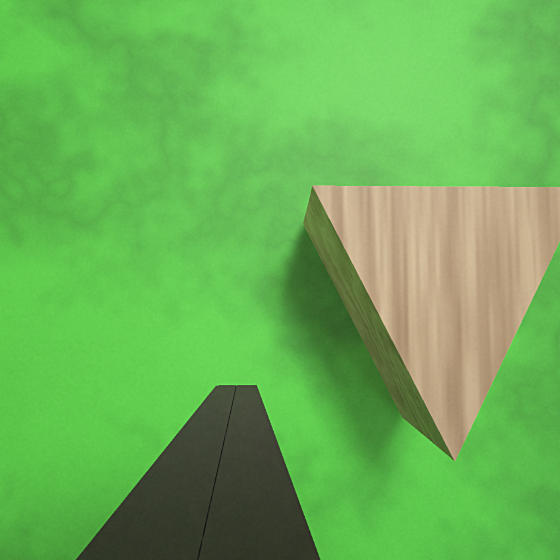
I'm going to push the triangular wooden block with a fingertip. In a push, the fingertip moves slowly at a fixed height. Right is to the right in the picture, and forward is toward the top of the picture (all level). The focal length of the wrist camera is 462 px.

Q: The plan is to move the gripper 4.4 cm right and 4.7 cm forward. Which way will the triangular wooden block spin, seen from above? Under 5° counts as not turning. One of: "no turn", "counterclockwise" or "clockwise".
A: clockwise
